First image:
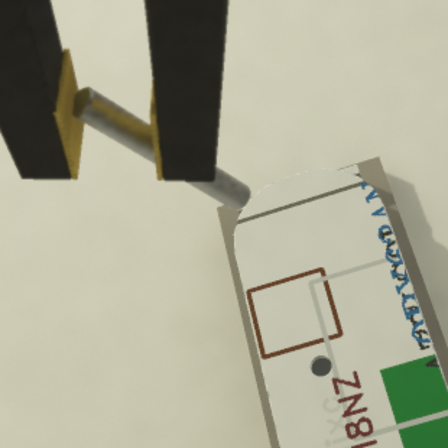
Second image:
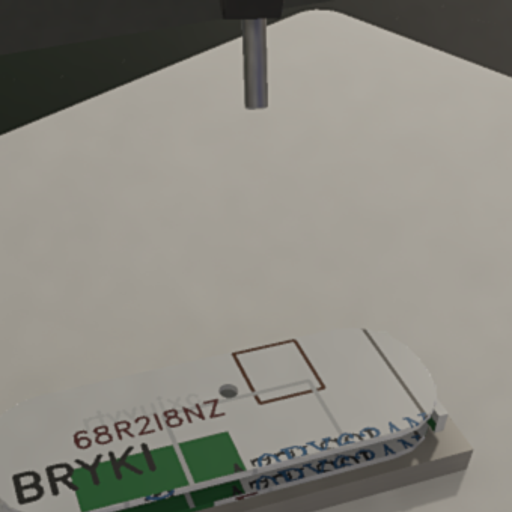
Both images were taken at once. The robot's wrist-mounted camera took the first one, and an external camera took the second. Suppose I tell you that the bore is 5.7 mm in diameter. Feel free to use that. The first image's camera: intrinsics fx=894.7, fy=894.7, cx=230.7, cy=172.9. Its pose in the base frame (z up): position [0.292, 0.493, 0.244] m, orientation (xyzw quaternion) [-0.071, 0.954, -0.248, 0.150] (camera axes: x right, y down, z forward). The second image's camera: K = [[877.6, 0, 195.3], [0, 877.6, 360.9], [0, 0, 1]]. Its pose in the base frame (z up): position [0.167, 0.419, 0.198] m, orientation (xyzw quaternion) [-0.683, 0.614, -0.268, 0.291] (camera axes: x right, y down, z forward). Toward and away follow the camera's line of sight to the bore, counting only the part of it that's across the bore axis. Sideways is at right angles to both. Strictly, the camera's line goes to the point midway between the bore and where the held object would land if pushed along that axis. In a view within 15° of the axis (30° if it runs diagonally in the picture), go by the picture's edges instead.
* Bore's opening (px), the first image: (320, 365)
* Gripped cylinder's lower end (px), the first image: (240, 198)
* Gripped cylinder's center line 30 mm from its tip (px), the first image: (124, 127)
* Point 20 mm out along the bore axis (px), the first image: (307, 339)
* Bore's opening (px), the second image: (228, 391)
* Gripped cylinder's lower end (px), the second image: (256, 108)
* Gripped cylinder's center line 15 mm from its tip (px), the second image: (254, 34)
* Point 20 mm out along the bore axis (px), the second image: (231, 338)
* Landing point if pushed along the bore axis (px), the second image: (239, 390)
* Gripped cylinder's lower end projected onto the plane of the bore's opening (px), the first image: (320, 354)
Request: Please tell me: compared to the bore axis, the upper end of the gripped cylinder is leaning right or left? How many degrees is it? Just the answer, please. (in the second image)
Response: Left, 5°
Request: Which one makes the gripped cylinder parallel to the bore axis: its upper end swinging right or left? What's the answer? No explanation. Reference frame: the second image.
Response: Right
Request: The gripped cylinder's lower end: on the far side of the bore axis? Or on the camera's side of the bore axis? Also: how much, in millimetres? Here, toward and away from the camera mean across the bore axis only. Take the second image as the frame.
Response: 0 mm
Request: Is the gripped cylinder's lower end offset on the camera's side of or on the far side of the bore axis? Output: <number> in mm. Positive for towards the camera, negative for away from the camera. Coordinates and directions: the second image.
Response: 0
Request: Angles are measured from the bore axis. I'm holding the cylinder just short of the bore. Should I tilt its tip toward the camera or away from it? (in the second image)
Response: Away from the camera.
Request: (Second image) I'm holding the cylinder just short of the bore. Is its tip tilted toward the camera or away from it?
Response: Toward the camera.
